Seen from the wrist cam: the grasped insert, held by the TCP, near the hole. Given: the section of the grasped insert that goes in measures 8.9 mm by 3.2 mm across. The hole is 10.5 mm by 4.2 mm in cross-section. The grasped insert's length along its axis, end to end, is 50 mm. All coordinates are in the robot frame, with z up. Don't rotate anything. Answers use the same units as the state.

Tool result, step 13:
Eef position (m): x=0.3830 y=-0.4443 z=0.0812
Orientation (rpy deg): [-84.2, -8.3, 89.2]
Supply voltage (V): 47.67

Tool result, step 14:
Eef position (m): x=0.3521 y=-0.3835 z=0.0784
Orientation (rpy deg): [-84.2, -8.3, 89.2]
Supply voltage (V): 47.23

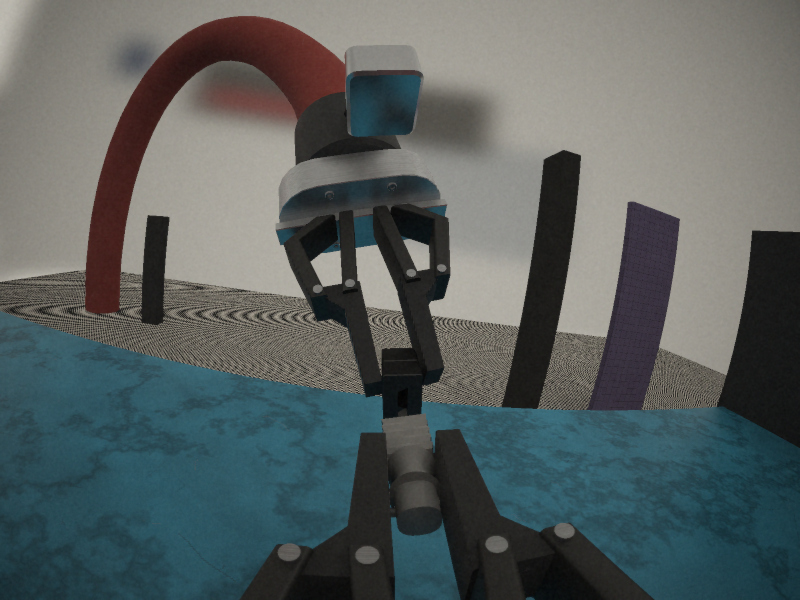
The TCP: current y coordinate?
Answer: -0.3835 m
